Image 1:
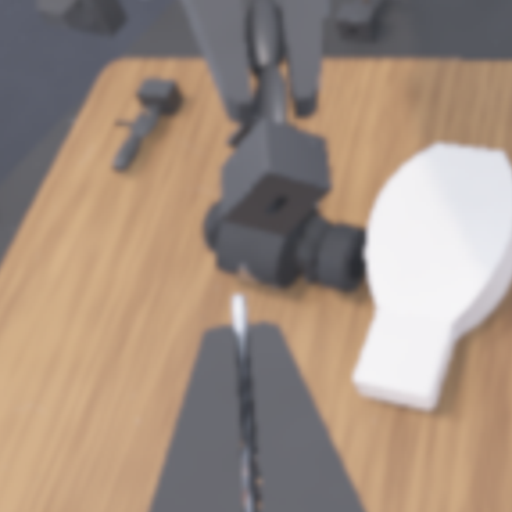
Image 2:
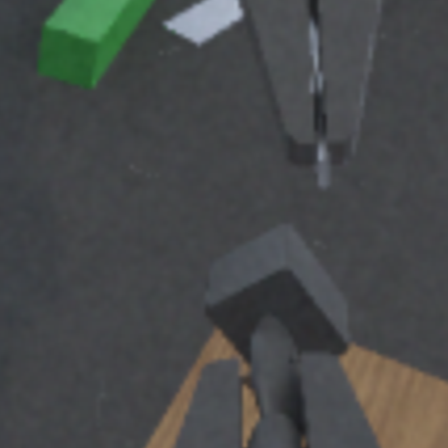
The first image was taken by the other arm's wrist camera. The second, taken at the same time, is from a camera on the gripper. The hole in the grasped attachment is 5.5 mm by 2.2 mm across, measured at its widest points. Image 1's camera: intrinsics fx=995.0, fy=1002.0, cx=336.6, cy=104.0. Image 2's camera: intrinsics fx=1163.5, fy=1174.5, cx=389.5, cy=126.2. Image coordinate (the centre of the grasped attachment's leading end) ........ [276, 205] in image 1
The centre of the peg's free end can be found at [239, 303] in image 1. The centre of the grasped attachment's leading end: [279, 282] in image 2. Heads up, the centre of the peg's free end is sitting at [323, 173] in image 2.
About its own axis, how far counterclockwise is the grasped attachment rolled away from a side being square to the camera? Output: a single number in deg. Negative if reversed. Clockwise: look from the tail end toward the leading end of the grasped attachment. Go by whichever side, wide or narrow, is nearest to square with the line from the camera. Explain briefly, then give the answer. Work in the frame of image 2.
Across its leading end, its midline runs from [240, 303] to [319, 262]
Square to the camera, that would run from [232, 282] to [325, 283]
So it's rolled about 33° counterclockwise
Final answer: 33

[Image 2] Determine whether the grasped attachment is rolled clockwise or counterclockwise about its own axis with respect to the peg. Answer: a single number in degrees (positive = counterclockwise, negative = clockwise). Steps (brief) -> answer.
Across its leading end, its midline runs from [240, 303] to [319, 262]
Matched to the peg, that would run from [232, 284] to [325, 281]
So it's rolled about 31° counterclockwise
Final answer: 31

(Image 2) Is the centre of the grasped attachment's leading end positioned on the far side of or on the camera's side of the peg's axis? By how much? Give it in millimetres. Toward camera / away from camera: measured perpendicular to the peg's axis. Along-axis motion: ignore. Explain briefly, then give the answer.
Image 2: leading end at [279, 282], peg at [323, 173]
Image 1: leading end at [276, 205], peg at [239, 303]
Let g be the gap along the axis, d the offset away from image 2's camera, and s the offset to the right in image 2
s ≈ -7.2 mm
In image 2 it looks 14.4 mm out along the axis: 0.52 g + 0.85 d + 0.03 s = 14.4
In image 1 it looks 15.2 mm out along the axis: 0.88 g - 0.48 d + 0.01 s = 15.2
Solving: g = 20.0 mm, d = 4.9 mm
Final answer: far side, 4.9 mm

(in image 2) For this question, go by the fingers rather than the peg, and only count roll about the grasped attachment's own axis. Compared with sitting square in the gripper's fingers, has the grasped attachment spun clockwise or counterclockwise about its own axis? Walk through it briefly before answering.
Across its leading end, its midline runs from [240, 303] to [319, 262]
Square in the fingers, that would run from [232, 284] to [325, 281]
So it's rolled about 30° counterclockwise
Final answer: counterclockwise
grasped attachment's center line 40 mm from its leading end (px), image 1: [263, 29]
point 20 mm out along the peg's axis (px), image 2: [329, 249]
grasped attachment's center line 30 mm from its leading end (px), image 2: [277, 436]
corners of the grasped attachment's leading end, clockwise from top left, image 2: [207, 263], [287, 219], [349, 302], [271, 342]
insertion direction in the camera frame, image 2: [-0.10, -0.48, 0.87]
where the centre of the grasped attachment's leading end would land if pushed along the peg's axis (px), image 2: [277, 204]
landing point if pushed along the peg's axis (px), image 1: [287, 315]

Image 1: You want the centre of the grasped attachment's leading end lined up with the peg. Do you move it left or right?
left
